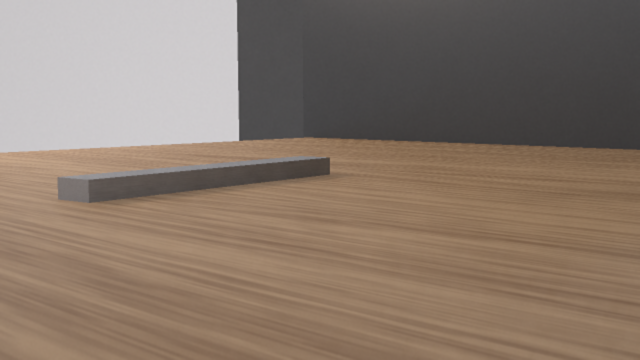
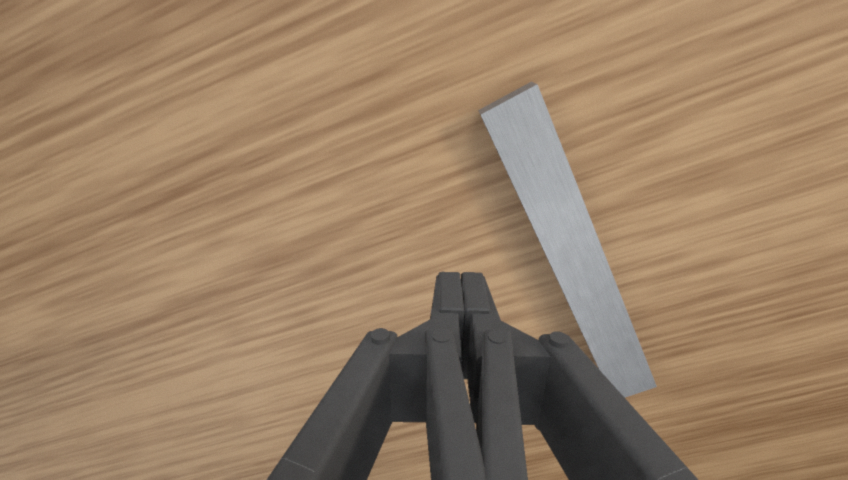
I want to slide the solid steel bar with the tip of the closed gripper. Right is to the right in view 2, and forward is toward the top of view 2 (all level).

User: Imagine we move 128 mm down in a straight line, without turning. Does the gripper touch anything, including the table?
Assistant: No.
